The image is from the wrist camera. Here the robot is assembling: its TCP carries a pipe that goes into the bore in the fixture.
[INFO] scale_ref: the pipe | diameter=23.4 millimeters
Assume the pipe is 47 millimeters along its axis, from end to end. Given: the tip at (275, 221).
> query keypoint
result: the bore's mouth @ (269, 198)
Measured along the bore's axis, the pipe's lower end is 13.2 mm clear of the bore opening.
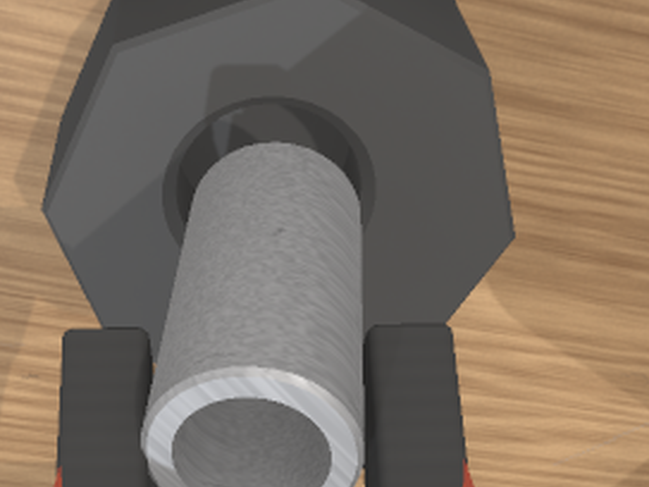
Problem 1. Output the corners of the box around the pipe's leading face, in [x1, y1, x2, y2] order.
[191, 142, 360, 291]

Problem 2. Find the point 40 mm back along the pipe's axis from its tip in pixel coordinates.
(255, 414)

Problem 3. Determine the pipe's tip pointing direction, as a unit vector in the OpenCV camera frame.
[0.09, -0.67, 0.73]

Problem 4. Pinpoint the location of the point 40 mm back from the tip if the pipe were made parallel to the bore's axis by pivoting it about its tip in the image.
(295, 415)

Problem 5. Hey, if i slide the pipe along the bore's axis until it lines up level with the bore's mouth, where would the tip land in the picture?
(270, 173)

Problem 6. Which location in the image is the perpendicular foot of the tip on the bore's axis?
(273, 247)

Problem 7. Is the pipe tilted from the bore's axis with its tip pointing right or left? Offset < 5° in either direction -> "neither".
right

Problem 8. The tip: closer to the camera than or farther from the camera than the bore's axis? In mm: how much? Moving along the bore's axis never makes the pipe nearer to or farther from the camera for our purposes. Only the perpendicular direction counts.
closer, 4 mm

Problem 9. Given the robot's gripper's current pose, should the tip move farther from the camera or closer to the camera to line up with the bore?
farther

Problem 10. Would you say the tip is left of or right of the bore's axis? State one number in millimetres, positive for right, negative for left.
1
